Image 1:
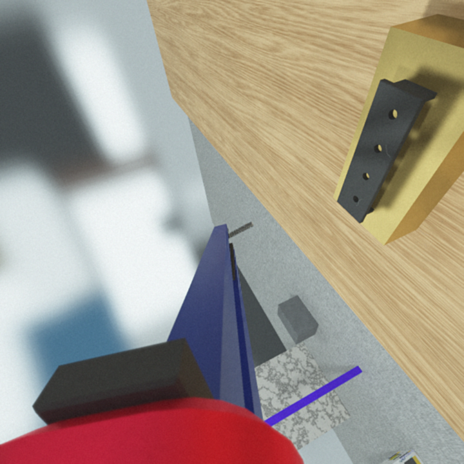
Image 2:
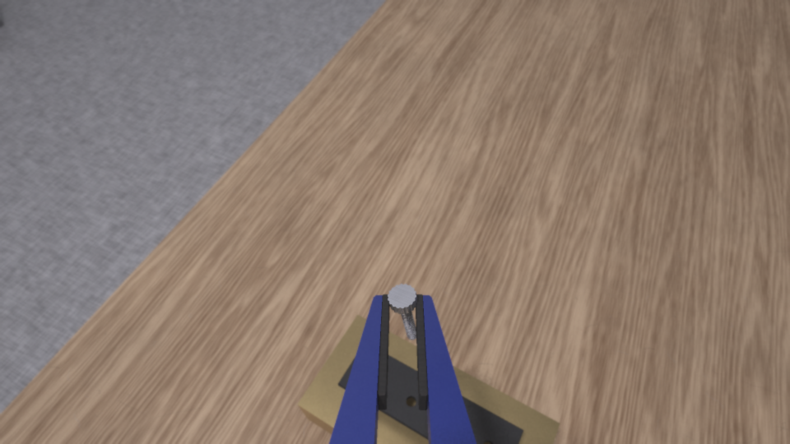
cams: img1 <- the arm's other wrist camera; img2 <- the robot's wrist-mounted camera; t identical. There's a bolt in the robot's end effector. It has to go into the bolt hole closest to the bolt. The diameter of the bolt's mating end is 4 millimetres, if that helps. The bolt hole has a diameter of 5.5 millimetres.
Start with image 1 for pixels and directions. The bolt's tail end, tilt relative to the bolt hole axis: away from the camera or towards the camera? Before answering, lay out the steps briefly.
If it were straight, the bolt would be seen about 73° from end-on
It's seen about 82° from end-on
Its tail end leans 82 - 73 = 9° away from the camera, so its tip points towards the camera
=> away
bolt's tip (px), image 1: [252, 223]
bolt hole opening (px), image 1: [365, 176]
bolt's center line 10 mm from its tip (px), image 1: [238, 231]
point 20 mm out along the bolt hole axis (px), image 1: [342, 186]
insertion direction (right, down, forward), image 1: [0.91, -0.37, 0.20]
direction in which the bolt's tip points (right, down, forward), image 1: [0.89, -0.46, 0.04]
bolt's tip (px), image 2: [412, 335]
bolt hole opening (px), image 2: [411, 401]
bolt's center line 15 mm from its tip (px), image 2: [406, 314]
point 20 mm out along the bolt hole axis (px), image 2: [411, 390]
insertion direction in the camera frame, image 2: [0.02, 0.59, 0.81]
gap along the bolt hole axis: 88.7 mm
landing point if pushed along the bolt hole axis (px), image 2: [409, 400]
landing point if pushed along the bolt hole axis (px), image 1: [365, 177]
